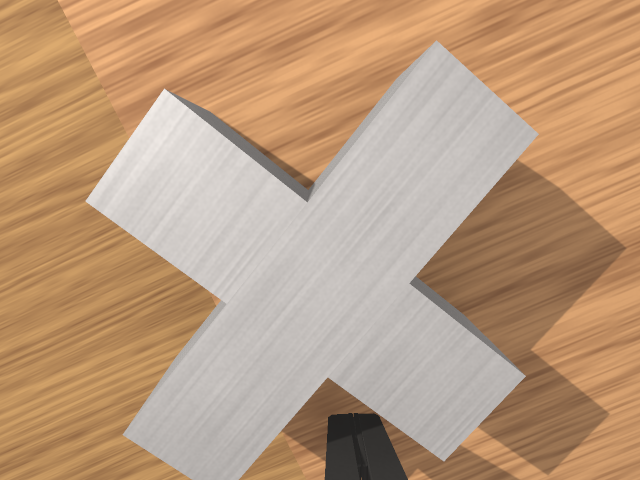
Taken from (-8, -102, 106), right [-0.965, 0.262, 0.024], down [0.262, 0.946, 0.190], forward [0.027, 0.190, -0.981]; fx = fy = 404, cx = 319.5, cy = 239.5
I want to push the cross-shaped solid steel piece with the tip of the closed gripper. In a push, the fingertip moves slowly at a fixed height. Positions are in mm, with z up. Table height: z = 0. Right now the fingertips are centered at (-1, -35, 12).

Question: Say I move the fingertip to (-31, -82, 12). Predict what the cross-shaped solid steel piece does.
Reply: It slides, and turns counterclockwise by about 50° (seen from above).

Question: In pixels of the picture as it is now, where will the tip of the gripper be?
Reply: (427, 217)

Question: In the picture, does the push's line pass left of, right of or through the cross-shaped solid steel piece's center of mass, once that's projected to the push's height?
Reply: Right of it
